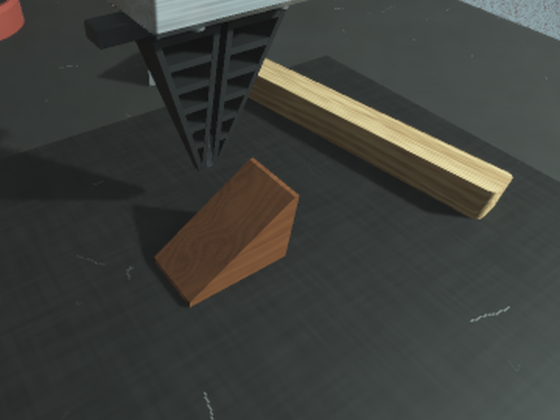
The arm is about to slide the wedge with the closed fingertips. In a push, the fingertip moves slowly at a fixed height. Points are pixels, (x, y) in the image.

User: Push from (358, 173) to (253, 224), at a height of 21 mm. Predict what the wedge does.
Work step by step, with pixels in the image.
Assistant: In the image, it goes mostly left.
The center of mass is at (235, 233). Projected to the push's height, it's at (236, 217).
The push's line passes below the center of mass.
Pushing left, below the center of mass, turns it clockwise.
Answer: It slides, and turns clockwise by about 15° (seen from above).
